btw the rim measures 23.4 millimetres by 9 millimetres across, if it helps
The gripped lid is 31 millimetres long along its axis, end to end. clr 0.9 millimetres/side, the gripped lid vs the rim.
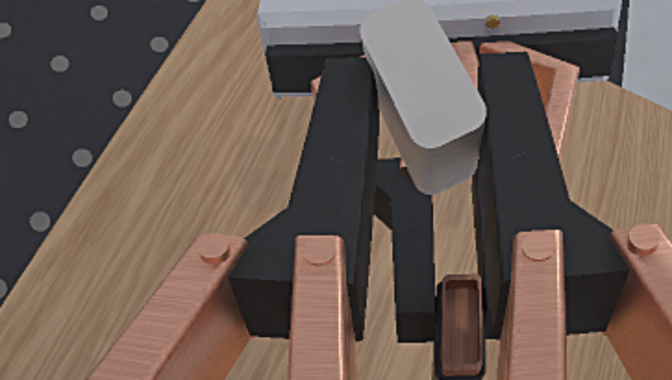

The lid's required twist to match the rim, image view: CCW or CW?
CW
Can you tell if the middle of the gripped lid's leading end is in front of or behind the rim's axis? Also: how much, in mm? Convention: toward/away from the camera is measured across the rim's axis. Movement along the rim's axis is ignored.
Behind, 34 mm
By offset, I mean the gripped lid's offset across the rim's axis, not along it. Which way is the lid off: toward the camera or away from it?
Away from the camera, 34 mm.
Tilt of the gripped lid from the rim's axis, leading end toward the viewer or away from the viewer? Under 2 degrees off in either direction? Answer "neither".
Away
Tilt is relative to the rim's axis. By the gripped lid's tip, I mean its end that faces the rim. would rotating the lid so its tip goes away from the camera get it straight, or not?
no
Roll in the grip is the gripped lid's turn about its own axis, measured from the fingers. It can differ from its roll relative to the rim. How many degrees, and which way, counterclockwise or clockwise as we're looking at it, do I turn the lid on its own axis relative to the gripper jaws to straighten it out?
24.5 degrees clockwise
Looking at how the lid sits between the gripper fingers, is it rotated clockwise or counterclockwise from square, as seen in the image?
Counterclockwise
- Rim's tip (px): (462, 321)
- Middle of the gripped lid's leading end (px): (424, 130)
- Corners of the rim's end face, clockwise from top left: (442, 274), (480, 273), (482, 369), (441, 370)
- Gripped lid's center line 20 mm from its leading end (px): (422, 94)
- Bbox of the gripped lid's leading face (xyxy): [369, 64, 482, 200]
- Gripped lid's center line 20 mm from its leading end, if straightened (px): (422, 79)
